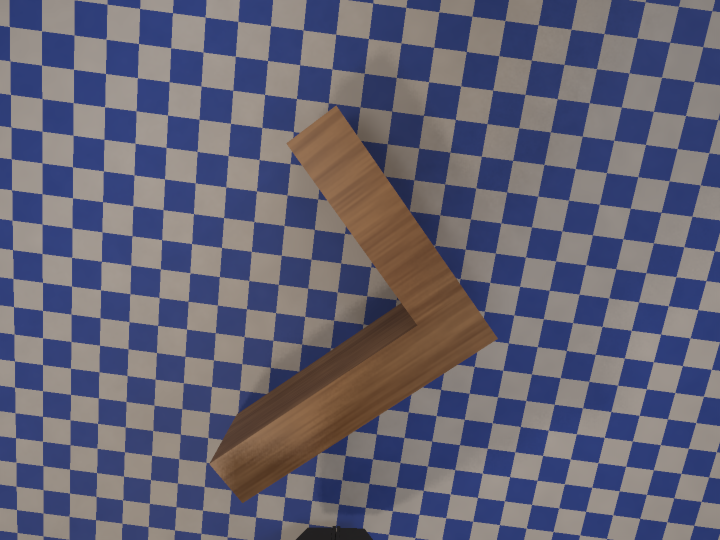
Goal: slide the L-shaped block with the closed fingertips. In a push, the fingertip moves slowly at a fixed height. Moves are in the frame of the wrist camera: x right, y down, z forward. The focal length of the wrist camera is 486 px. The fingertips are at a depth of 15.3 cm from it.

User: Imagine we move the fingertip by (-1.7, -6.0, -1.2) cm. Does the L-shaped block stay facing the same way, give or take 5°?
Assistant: No

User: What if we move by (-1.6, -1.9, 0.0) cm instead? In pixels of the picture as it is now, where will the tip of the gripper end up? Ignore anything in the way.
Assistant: (284, 476)
